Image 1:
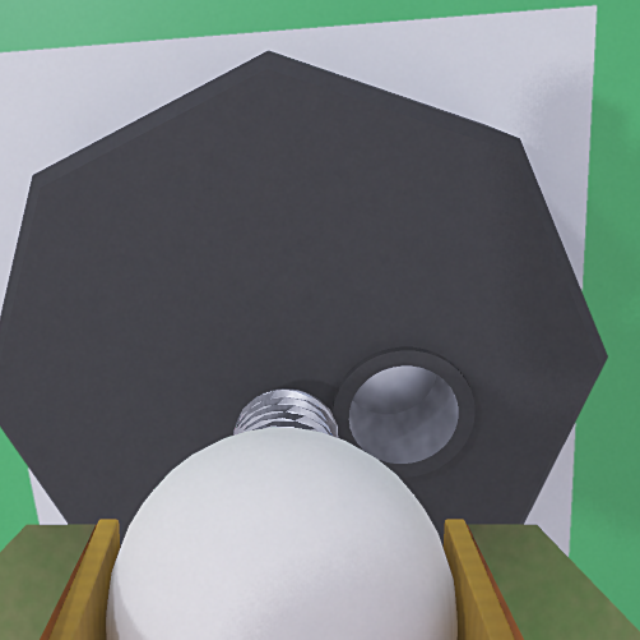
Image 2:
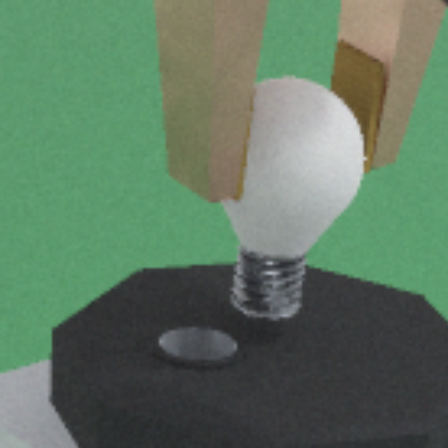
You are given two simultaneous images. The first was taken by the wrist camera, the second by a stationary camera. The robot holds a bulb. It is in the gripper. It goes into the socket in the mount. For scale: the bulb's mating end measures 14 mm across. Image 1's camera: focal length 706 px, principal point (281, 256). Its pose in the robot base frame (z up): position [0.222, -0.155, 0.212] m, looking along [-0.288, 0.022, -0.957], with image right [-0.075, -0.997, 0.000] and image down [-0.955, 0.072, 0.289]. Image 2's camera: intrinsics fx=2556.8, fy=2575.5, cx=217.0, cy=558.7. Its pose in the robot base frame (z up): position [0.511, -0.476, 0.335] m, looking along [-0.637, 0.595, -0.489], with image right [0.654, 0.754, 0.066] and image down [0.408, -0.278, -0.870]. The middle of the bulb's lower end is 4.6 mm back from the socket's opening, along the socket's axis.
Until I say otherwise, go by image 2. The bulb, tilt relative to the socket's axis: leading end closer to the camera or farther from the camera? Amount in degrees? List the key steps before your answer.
Leading end at (264, 305)
30 mm back along its center line: (285, 165)
If it were straight, that would be at (276, 162)
The difference has a component of 2.4 px closer to the camera
At about 1.85 px/mm, that's 2.4 / 1.85 = 1.3 mm
Its back end leans asin(1.3 / 30) = 2° that way, so its leading end points farther from the camera
So: farther, 2°
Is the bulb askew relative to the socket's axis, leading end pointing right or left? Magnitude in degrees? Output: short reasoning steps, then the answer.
Leading end at (264, 305)
30 mm back along its center line: (285, 165)
If it were straight, that would be at (276, 162)
The difference has a component of 8.7 px right
At about 5.18 px/mm, that's 8.7 / 5.18 = 1.7 mm
Its back end leans asin(1.7 / 30) = 3° that way, so its leading end points left
So: left, 3°
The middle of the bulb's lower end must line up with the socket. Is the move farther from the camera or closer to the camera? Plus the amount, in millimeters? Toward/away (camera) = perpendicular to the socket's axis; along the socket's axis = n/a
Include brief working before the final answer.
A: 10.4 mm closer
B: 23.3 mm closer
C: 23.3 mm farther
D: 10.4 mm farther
Image 2: leading end at (264, 305), socket at (198, 343)
Image 1: leading end at (285, 435), socket at (403, 416)
Let g be the gap along the axis, d the offset away from image 2's camera, and s the offset to the right in image 2
s ≈ 12.6 mm
In image 2 it looks 8.4 mm out along the axis: 0.91 g + 0.42 d - 0.01 s = 8.4
In image 1 it looks -15.5 mm across the axis (right is positive): -0.84 d - 0.54 s = -15.5
Solving: g = 4.6 mm, d = 10.4 mm
So: A
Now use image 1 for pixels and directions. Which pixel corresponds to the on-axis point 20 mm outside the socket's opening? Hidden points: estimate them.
(433, 507)
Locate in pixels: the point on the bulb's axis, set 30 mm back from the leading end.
(282, 590)
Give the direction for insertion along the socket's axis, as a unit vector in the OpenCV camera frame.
[0.00, -0.29, 0.96]
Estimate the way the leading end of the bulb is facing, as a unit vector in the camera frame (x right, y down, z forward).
[0.02, -0.22, 0.97]
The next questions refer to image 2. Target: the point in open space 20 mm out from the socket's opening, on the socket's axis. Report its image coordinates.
(204, 248)
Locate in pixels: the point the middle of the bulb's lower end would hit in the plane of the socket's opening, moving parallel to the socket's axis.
(263, 327)
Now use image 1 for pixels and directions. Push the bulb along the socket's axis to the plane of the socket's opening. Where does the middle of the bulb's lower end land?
(285, 417)
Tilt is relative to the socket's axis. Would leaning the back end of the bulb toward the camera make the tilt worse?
Yes
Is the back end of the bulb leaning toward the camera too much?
Yes
